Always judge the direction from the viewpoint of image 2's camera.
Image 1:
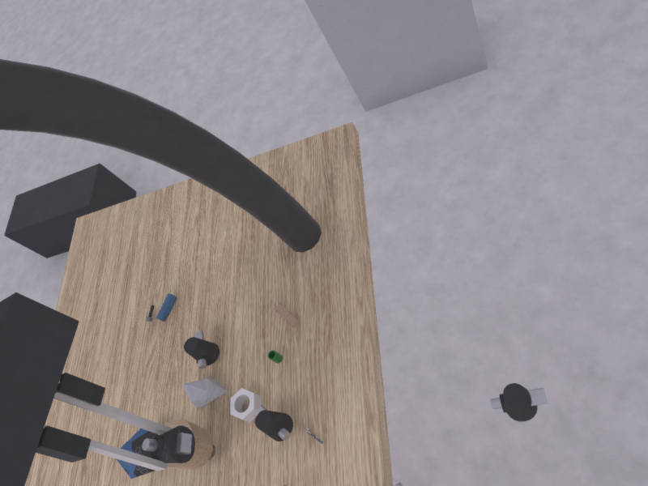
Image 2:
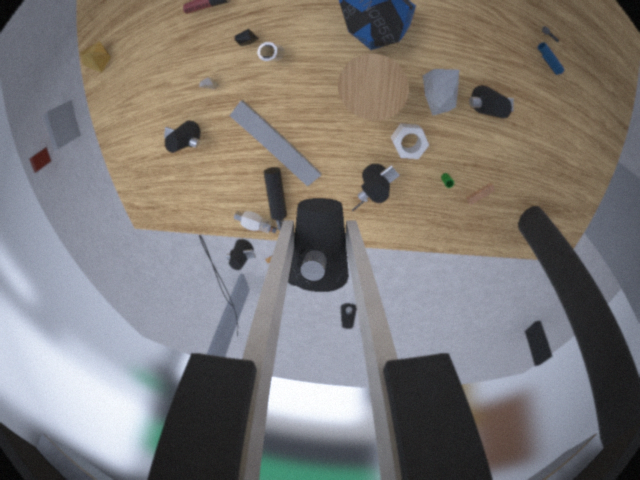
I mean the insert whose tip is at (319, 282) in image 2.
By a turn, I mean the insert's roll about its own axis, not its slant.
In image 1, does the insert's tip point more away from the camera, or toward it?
Toward
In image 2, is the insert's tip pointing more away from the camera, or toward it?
Away
